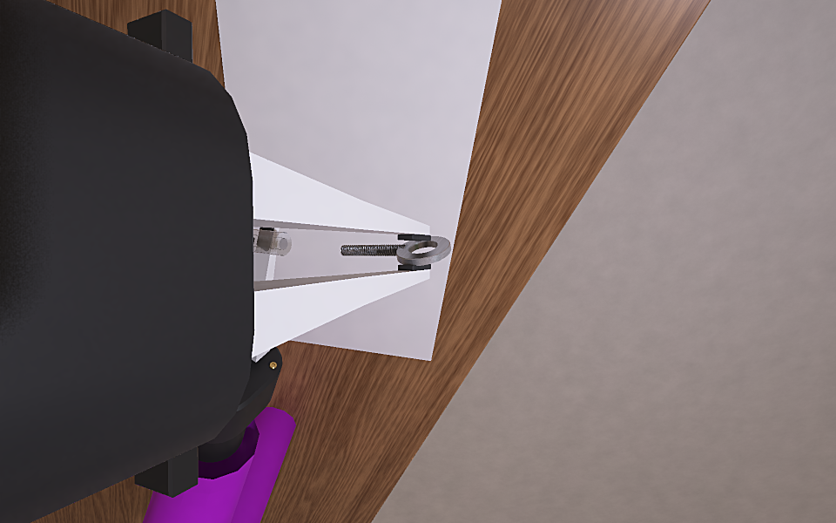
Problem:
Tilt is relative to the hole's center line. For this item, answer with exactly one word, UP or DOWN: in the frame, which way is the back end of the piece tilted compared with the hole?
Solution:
UP
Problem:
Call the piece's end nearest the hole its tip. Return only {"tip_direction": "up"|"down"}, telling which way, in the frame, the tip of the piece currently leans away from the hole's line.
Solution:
{"tip_direction": "down"}
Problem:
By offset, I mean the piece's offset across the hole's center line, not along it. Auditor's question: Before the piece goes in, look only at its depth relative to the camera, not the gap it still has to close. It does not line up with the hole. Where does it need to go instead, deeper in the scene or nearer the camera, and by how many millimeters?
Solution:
Deeper in the scene, 3.1 mm
